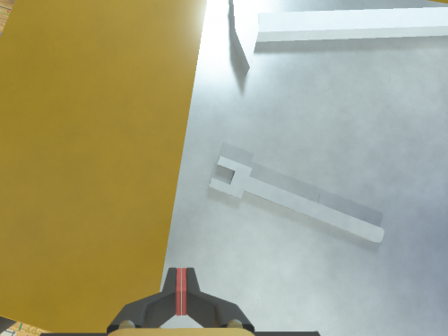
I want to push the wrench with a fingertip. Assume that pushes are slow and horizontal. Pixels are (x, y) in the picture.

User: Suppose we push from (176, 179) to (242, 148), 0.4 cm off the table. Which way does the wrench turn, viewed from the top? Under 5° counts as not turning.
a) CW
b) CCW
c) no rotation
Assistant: a
